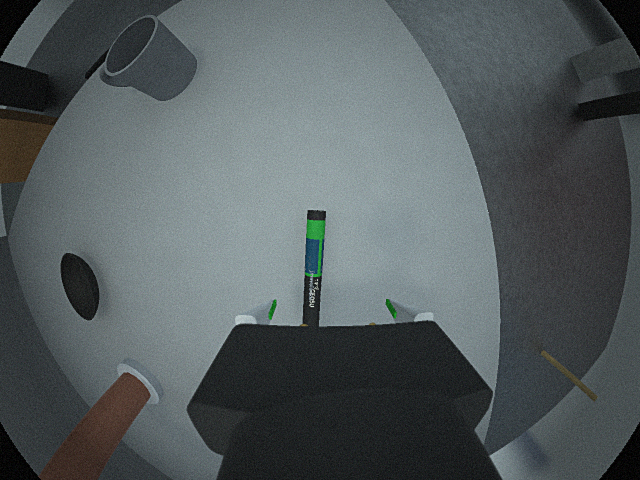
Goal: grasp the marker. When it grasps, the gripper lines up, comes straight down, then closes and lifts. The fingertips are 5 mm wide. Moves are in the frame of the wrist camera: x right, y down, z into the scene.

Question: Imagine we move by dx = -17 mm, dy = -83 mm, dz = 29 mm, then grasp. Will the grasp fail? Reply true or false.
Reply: true

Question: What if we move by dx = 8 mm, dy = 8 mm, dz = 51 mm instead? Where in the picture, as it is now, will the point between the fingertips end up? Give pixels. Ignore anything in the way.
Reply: [337, 296]

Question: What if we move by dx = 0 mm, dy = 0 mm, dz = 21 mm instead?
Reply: [330, 296]
